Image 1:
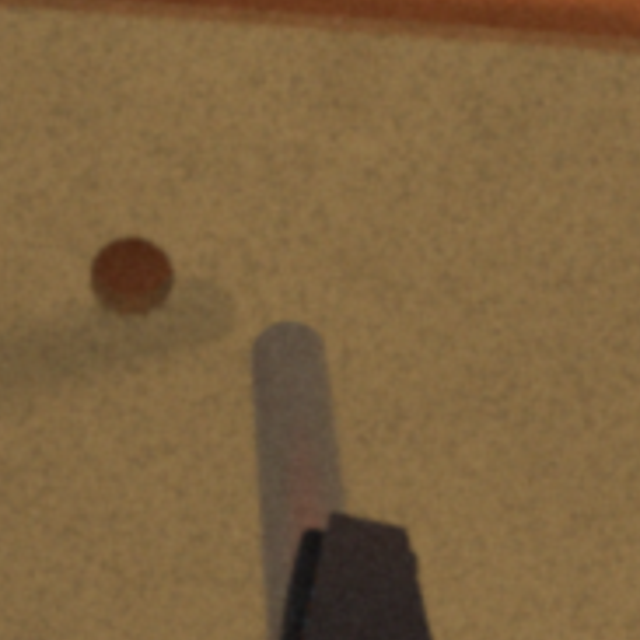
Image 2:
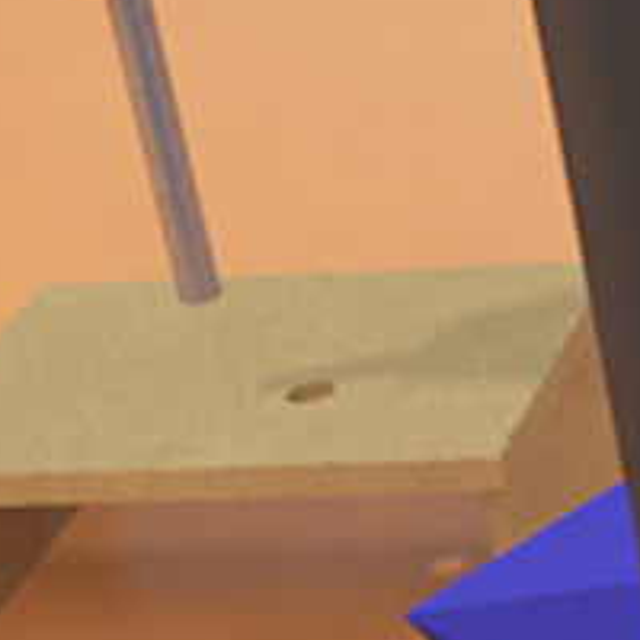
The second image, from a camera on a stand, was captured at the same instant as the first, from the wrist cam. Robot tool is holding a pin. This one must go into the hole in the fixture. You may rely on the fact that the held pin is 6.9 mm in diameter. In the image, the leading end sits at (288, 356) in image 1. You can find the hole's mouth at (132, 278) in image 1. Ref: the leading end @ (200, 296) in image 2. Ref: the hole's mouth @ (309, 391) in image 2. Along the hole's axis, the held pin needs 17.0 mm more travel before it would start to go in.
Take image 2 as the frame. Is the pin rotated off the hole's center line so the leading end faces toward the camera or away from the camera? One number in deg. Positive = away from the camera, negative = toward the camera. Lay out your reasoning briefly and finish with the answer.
If it were straight, the pin would be seen about 68° from end-on
It's seen about 68° from end-on
Its rear end leans 68 - 68 = 0°
=> 0

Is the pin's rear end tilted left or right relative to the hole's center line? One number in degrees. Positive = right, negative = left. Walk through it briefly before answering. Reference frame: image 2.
Leading end at (200, 296)
30 mm back along its center line: (156, 115)
If it were straight, that would be at (156, 115)
The difference has a component of 0.0 px right
At about 6.7 px/mm, that's 0.0 / 6.7 = 0.0 mm
Its rear end leans asin(0.0 / 30) = 0° that way
=> 0

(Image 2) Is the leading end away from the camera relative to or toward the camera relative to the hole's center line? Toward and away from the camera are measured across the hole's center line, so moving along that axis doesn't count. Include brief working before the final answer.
Image 2: leading end at (200, 296), hole at (309, 391)
Image 1: leading end at (288, 356), hole at (132, 278)
Let g be the gap along the axis, d the offset away from image 2's camera, and s the offset to the right in image 2
s ≈ -13.1 mm
In image 2 it looks 17.8 mm out along the axis: 0.92 g + 0.4 d = 17.8
In image 1 it looks 6.1 mm out along the axis: 0.36 g + 0.85 d + 0.38 s = 6.1
Solving: g = 16.8 mm, d = 5.9 mm
=> Away

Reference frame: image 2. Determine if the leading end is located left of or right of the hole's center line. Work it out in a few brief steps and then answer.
Leading end at (200, 296), hole at (309, 391)
Gap along the axis ≈ 17.0 mm
Pushed straight in, it lands at (224, 394)
Its miss has a component of 83.6 px left
Scale that way ≈ 6.4 px/mm
Offset = 83.6 / 6.4 = 13.1 mm
=> Left
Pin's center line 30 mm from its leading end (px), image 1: (302, 503)
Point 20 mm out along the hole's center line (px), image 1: (127, 359)
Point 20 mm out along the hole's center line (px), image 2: (283, 275)
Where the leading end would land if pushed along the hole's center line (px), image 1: (282, 288)
